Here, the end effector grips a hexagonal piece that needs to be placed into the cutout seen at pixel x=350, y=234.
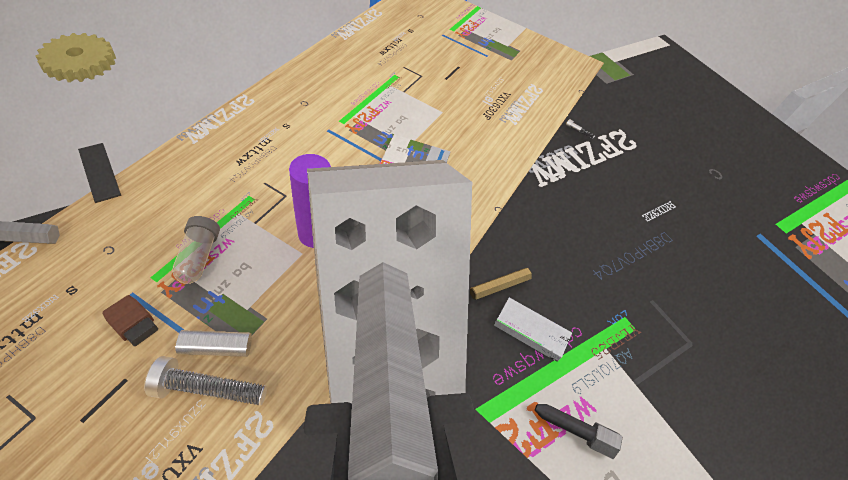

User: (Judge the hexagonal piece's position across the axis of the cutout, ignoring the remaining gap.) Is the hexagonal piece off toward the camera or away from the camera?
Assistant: toward the camera
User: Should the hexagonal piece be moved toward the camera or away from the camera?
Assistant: away from the camera
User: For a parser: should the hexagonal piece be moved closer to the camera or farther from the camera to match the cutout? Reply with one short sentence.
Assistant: It should be moved farther from the camera.
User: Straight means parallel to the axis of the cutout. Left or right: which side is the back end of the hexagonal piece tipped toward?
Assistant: Left
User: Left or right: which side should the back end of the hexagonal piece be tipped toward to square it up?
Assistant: Right
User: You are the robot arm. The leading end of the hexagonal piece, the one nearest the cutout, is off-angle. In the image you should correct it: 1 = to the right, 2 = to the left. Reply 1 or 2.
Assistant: 2
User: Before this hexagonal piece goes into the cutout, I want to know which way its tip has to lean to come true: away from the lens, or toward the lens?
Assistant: Toward the lens
